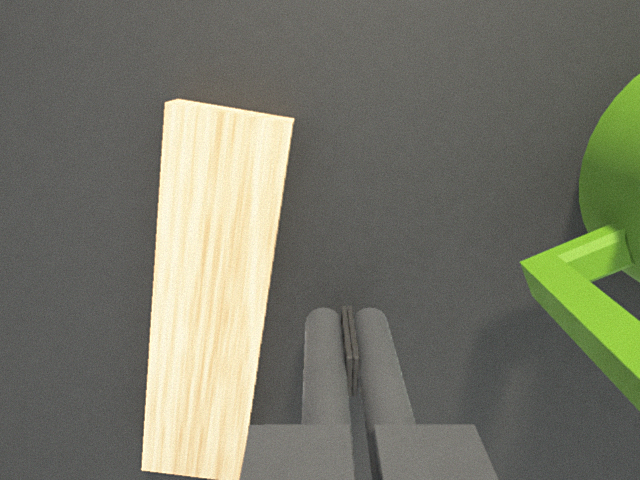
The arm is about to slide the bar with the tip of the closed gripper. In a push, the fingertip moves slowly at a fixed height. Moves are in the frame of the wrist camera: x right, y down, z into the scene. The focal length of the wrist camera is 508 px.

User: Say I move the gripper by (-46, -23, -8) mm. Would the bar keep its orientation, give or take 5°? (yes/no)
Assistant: no

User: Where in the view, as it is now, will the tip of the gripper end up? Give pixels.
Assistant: (199, 254)

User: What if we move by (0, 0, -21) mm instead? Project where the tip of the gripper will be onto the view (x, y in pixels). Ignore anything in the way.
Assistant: (349, 335)

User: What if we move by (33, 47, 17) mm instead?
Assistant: (434, 444)
